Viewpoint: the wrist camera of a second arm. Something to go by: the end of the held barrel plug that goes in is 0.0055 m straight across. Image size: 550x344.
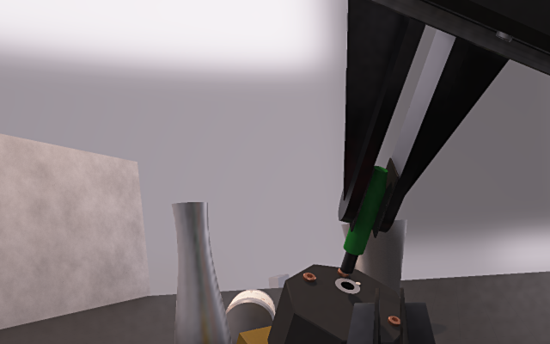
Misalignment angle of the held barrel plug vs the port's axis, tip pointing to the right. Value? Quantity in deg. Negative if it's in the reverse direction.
1.3

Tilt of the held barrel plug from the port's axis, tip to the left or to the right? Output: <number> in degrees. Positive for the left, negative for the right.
-1.3

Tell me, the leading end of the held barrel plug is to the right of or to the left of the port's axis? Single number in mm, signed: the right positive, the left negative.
-2.7

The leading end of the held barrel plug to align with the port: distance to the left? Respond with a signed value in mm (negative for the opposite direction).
-2.7

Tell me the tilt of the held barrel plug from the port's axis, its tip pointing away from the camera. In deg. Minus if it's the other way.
0.2

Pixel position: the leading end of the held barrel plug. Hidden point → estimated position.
(346, 271)

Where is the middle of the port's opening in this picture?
(347, 285)

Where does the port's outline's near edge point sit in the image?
(346, 289)

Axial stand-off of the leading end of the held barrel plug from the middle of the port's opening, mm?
5.5 mm

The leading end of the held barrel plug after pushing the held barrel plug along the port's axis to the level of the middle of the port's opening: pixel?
(342, 282)

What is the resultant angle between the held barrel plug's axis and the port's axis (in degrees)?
1.3 degrees
